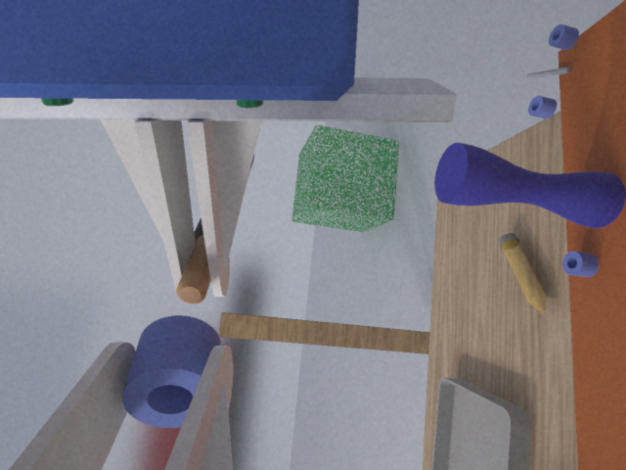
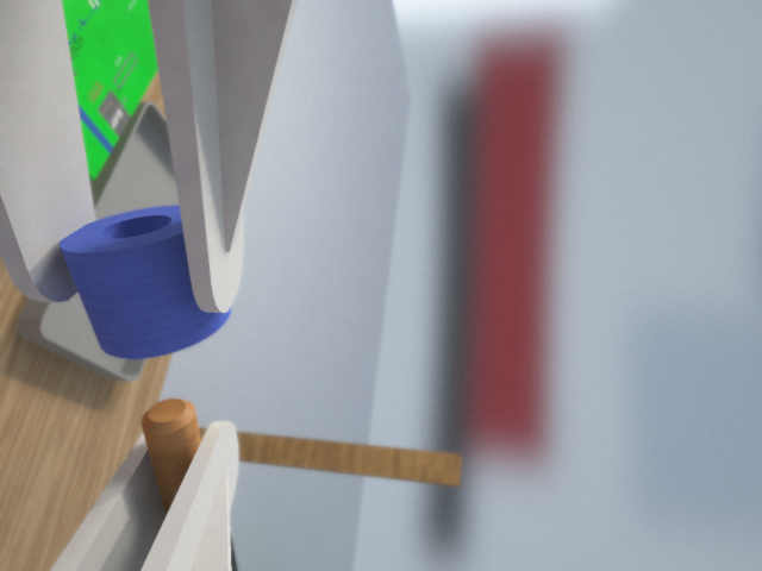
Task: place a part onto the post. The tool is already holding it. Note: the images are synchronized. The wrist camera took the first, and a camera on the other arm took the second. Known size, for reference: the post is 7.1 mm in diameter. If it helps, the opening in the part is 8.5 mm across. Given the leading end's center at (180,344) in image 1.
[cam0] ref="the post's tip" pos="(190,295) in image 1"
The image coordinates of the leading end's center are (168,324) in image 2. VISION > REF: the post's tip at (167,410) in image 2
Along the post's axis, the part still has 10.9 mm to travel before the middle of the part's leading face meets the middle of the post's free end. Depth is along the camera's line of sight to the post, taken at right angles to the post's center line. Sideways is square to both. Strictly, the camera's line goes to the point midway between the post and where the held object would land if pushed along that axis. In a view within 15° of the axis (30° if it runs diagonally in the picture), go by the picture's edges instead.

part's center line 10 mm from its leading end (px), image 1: (173,381)
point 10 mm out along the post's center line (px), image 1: (179,324)
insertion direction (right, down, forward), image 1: [-0.02, -0.50, 0.87]
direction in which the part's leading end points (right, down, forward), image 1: [-0.13, -0.52, 0.85]
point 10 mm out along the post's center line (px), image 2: (153,350)
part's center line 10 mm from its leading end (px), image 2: (146,258)
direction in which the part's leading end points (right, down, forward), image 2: [0.09, 0.89, 0.44]
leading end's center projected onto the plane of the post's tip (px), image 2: (181,387)
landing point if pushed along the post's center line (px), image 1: (192,311)
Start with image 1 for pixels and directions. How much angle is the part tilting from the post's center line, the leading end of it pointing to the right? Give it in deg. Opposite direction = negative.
-6.3
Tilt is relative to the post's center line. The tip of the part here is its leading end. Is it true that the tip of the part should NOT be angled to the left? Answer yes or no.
yes
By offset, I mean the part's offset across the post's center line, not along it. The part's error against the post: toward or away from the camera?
Away
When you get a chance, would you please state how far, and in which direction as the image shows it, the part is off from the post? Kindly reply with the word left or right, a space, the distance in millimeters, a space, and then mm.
right 1.7 mm
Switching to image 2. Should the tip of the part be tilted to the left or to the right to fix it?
The tip should be tilted to the left.
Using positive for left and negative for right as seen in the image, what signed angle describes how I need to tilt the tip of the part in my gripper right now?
4.8°
